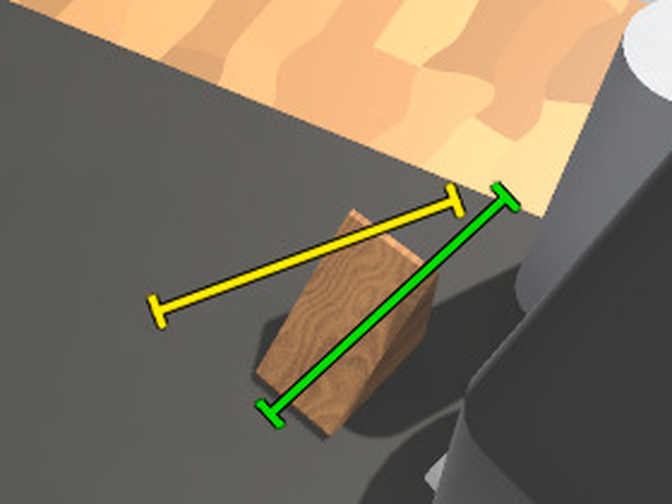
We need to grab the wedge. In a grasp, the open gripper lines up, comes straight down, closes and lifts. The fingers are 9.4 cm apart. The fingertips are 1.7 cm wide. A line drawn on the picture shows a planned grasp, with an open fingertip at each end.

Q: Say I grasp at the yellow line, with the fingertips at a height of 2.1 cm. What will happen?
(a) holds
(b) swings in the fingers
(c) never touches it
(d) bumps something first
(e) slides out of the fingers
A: e
